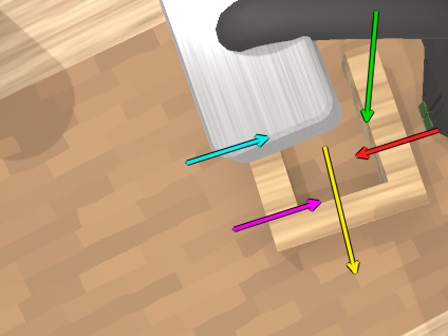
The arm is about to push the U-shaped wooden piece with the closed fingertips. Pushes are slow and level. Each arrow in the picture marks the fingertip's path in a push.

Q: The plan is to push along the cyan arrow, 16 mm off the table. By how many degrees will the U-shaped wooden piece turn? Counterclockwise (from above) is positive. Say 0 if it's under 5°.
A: -6

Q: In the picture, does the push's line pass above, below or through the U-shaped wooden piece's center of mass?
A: Above it

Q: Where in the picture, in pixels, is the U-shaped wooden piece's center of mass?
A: (330, 162)

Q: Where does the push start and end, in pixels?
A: From (187, 162) to (266, 138)
